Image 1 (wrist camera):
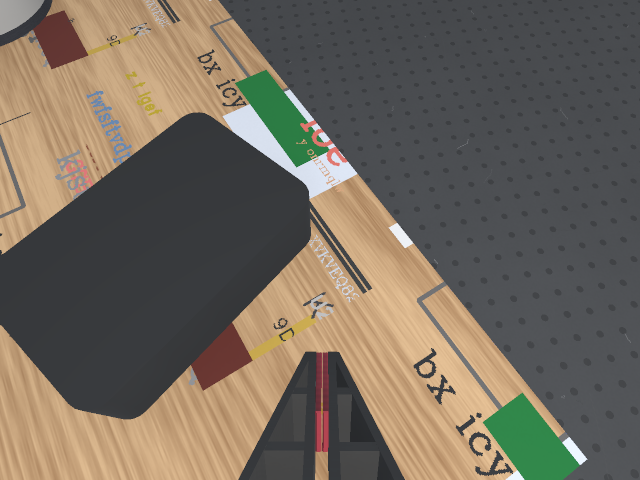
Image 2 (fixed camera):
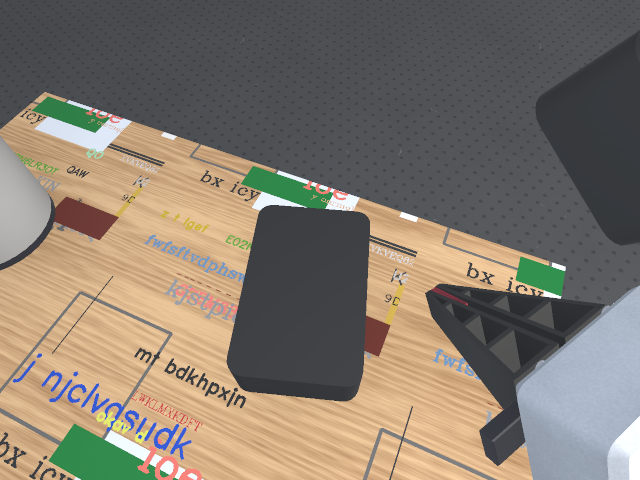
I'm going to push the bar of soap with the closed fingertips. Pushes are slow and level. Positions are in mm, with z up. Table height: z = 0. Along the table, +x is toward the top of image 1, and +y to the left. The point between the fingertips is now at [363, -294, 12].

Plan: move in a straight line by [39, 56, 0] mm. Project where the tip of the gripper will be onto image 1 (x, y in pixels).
[158, 252]

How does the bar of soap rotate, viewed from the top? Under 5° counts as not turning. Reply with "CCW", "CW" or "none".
none

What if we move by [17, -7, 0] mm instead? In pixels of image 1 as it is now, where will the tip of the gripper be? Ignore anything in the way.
[343, 315]

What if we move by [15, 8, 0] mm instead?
[297, 321]

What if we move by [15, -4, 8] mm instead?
[334, 315]

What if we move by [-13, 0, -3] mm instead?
[322, 418]
